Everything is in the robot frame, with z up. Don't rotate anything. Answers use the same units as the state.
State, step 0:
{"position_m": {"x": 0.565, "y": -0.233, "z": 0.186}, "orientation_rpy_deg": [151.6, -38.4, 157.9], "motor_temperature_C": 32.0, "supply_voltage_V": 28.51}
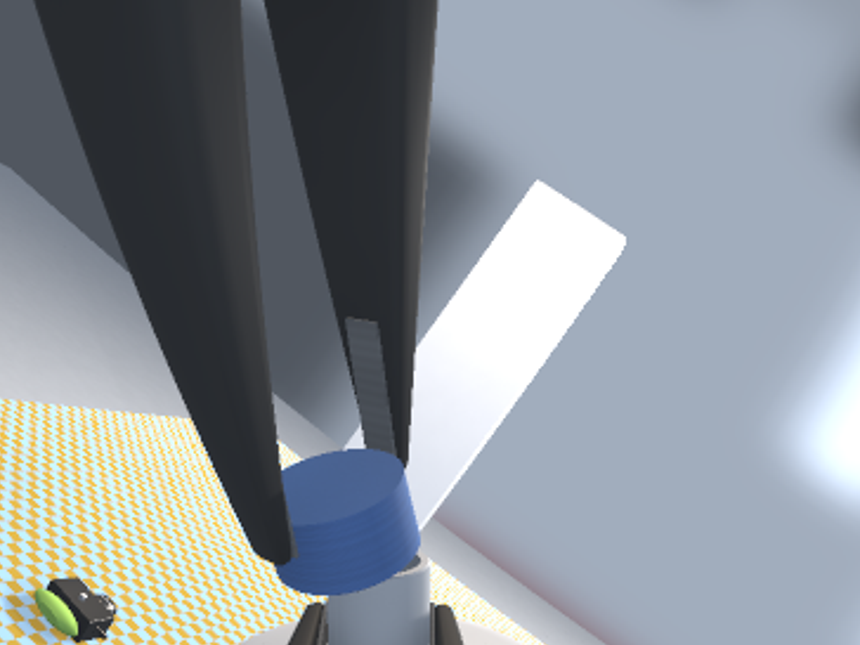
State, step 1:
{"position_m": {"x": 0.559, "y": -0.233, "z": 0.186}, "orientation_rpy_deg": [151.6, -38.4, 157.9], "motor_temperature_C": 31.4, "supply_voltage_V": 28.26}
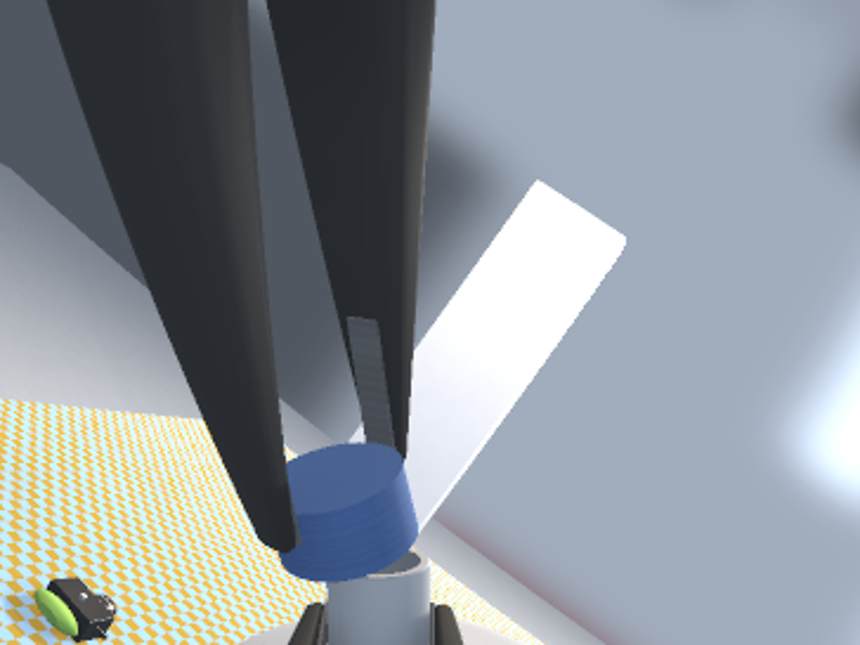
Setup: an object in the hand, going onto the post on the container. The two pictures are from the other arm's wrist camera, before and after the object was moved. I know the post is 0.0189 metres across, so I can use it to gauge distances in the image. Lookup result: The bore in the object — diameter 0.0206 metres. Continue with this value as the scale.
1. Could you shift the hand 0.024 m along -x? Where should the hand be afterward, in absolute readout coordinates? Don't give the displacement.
{"x": 0.535, "y": -0.233, "z": 0.186}

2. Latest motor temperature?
31.4 C
